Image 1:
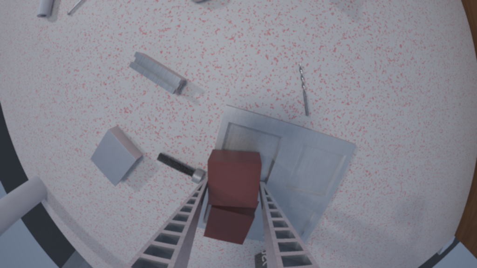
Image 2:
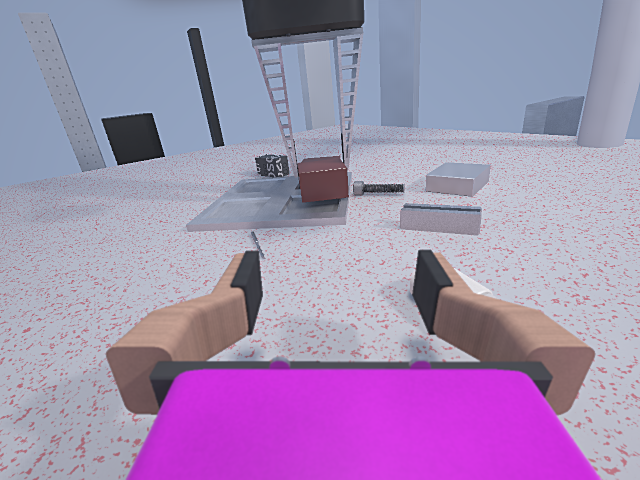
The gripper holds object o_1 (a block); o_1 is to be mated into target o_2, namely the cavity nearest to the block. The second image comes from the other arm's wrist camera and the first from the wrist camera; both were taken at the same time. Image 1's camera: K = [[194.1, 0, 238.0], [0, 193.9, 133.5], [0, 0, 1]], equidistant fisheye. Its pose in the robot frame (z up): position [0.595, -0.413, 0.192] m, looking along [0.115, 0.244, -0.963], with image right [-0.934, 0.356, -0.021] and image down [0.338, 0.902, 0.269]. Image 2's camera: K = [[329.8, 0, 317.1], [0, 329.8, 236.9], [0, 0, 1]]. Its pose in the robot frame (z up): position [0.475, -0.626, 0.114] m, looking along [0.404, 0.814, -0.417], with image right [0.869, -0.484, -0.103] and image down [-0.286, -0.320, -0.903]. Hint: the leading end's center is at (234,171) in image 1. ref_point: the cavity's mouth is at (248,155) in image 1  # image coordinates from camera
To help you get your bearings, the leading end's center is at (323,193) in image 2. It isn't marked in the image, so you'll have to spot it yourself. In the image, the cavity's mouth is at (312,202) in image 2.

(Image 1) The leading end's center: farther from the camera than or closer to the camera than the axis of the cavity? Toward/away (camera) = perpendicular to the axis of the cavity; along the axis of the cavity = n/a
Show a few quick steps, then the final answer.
Image 1: leading end at (234,171), cavity at (248,155)
Image 2: leading end at (323,193), cavity at (312,202)
Let g be the gap along the axis, d the offset away from image 1's camera, and s the offset to the right in image 1
s ≈ -13.8 mm
In image 1 it looks 15.6 mm out along the axis: 0.38 g + 0.92 d + 0.09 s = 15.6
In image 2 it looks 8.7 mm out along the axis: 0.95 g + 0.32 d - 0.03 s = 8.7
Solving: g = 3.0 mm, d = 17.1 mm
Answer: Farther
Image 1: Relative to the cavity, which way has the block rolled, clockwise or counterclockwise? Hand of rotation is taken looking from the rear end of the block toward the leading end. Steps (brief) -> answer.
Across its leading end, its midline runs from (212,169) to (257,172)
Matched to the cavity, that would run from (213,165) to (256,177)
So it's rolled about 12° counterclockwise
Answer: Counterclockwise
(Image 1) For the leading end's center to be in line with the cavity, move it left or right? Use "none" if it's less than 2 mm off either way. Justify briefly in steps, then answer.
Leading end at (234,171), cavity at (248,155)
Gap along the axis ≈ 3.1 mm
Pushed straight in, it lands at (235,170)
Its miss has a component of 13.3 px left
Scale that way ≈ 0.97 px/mm
Offset = 13.3 / 0.97 = 13.7 mm
Answer: Right
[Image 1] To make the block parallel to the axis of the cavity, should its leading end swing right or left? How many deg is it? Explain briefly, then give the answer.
Leading end at (234,171)
20 mm back along its center line: (233,180)
If it were straight, that would be at (234,181)
The difference has a component of 0.3 px left
At about 1.06 px/mm, that's 0.3 / 1.06 = 0.3 mm
Its rear end leans asin(0.3 / 20) = 1° that way, so its leading end points right
Answer: Left, 1°
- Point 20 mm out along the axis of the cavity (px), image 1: (249,163)
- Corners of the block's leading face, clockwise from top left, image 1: (212,149), (259,152), (255,191), (212,188)
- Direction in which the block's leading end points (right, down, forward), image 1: [0.03, -0.26, 0.96]
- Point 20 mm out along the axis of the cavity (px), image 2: (310,183)
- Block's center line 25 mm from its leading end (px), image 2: (321,169)
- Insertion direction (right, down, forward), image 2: [0.10, 0.90, 0.42]
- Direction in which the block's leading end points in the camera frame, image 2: [0.09, 0.90, 0.42]
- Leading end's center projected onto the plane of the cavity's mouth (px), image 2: (323,196)
